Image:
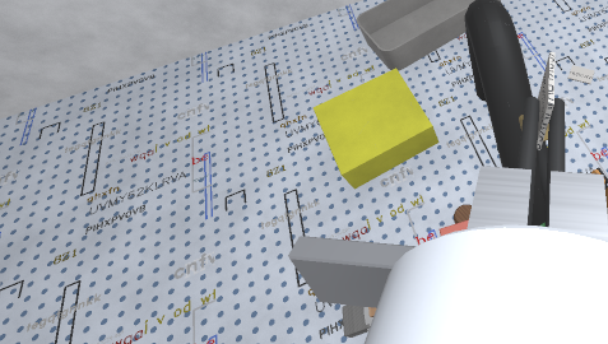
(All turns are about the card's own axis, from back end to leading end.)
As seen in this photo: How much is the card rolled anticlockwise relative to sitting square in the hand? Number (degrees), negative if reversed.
-9
